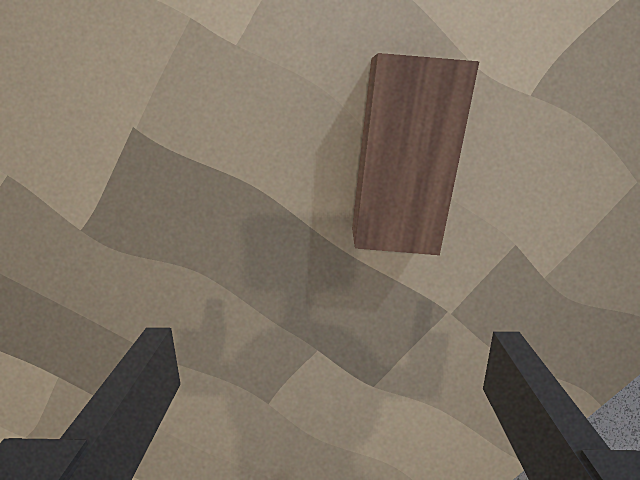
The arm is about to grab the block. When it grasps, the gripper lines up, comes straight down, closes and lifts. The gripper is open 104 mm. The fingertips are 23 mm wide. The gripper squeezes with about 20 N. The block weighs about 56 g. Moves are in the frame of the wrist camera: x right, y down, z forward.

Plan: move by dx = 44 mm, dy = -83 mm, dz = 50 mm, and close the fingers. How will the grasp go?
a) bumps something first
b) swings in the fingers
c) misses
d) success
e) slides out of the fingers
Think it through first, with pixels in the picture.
Open fingertips: (311, 145) and (536, 145)
Their height above the table: 12 mm
Way in: clear.
The fingers overlap it by 16 mm from their tips.
Width at the pads: 40 mm
Once gripped, the pads press on it head-on.
Weight: about 56 g
Center of mass: (405, 157), 5 mm horizontally from the middle of where it's gripped
The pads can hold that.
Answer: d

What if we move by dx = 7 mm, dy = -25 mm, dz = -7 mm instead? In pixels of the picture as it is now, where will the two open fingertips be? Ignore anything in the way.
(189, 285) and (517, 288)

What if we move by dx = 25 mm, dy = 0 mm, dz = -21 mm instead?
(238, 378) and (612, 383)
